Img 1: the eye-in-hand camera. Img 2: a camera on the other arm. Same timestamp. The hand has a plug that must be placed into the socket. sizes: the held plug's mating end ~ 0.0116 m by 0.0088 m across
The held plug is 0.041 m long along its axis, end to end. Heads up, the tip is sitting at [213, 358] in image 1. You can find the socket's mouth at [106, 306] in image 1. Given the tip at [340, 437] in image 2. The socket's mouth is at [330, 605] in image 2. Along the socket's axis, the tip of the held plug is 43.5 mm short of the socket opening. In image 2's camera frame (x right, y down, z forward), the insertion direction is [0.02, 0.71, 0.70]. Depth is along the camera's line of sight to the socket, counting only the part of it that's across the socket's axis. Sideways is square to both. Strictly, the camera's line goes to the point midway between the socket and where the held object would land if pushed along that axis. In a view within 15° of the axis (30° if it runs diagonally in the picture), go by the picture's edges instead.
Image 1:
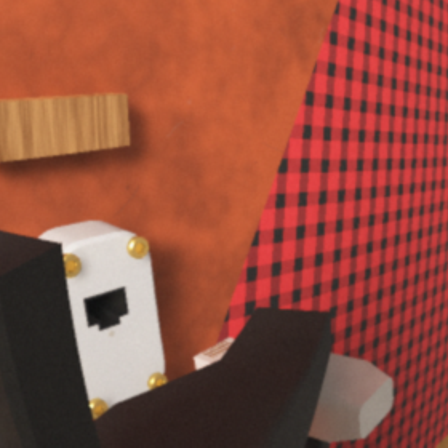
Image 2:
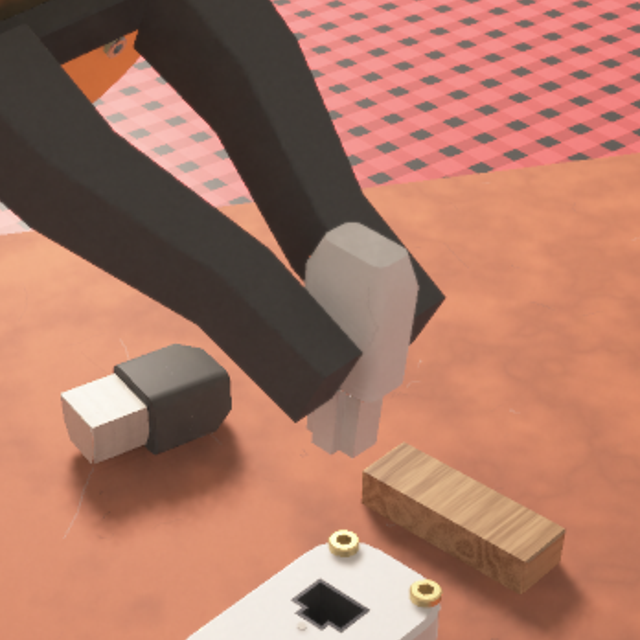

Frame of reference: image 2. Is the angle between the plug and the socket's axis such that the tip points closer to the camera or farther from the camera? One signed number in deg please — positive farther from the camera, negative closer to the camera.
1
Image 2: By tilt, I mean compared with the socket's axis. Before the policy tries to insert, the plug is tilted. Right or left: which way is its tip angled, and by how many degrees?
Left, 5 degrees
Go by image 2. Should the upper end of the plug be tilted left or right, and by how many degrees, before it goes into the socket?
Left, 5 degrees
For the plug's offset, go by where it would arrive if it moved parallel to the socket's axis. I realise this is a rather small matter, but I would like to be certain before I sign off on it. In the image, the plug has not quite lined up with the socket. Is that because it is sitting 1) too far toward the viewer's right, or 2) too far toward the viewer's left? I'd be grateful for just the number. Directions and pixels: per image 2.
1
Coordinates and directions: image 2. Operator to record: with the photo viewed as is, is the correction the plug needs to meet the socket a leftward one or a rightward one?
Leftward
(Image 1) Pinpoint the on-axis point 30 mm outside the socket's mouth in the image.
[173, 343]
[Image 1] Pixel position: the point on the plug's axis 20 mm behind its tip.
[285, 383]
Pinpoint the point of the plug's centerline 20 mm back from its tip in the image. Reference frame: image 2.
[352, 348]
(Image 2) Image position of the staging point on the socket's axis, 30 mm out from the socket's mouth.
[333, 493]
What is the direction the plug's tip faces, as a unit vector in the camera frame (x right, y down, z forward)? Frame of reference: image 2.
[-0.05, 0.69, 0.72]
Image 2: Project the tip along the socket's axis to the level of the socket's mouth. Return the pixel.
[335, 605]
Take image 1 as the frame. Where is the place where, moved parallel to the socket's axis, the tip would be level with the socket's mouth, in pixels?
[108, 303]
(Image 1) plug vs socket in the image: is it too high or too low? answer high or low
high
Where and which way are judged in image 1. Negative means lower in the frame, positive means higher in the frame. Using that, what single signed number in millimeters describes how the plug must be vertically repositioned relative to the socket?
-1.1 mm
